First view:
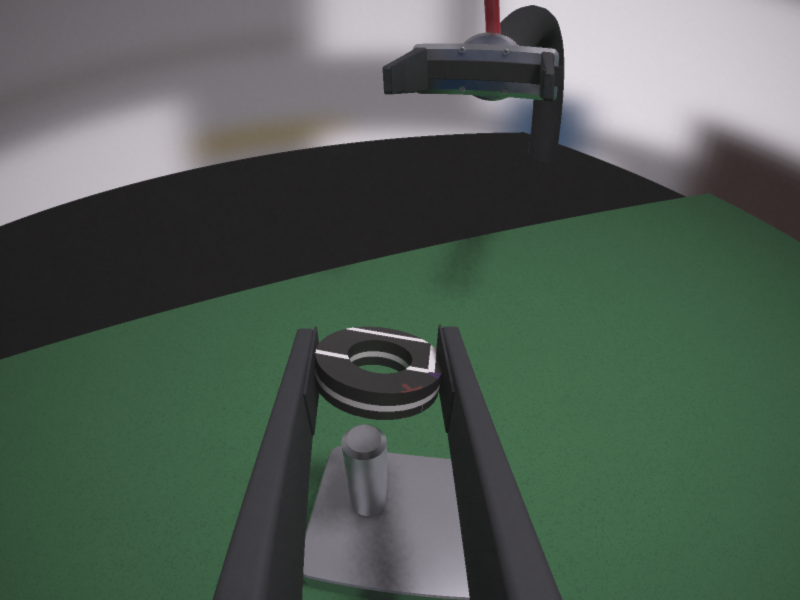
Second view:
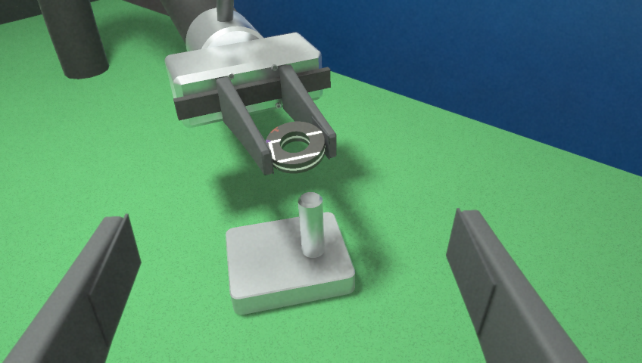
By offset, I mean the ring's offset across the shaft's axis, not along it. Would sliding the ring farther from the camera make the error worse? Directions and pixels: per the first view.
No

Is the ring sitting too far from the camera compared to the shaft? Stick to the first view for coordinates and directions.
No

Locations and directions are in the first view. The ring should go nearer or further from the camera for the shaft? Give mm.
Further, 5.5 mm.

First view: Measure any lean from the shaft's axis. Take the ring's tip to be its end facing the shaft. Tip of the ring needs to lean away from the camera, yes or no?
Yes

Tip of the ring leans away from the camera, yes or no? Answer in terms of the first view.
No

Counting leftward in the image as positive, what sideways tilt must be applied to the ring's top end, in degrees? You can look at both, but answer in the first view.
7°

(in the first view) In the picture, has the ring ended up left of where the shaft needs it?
No
